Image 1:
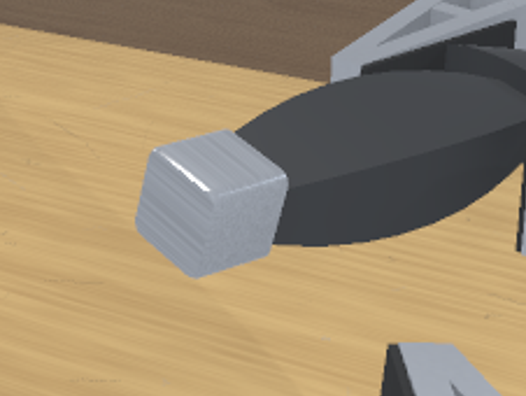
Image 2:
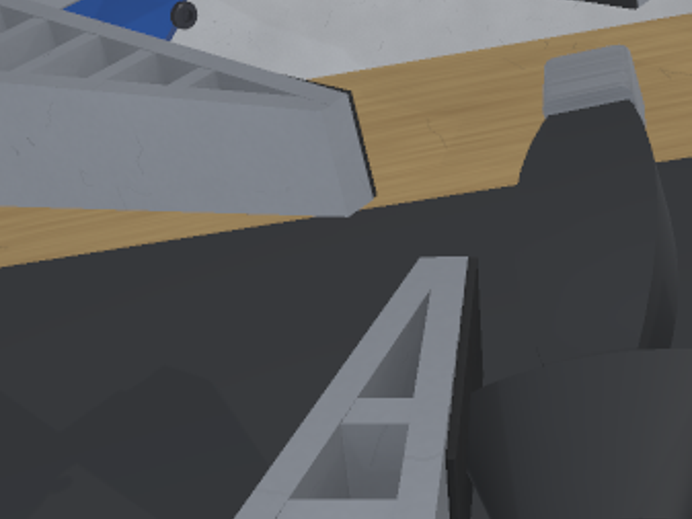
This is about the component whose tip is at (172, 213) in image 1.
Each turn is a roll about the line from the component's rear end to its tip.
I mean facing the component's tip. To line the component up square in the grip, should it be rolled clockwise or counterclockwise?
counterclockwise

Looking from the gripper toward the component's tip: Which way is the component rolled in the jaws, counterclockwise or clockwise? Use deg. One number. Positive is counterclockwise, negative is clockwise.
14

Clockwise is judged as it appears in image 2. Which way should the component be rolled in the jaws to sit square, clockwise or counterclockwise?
clockwise

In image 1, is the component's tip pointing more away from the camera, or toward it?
toward
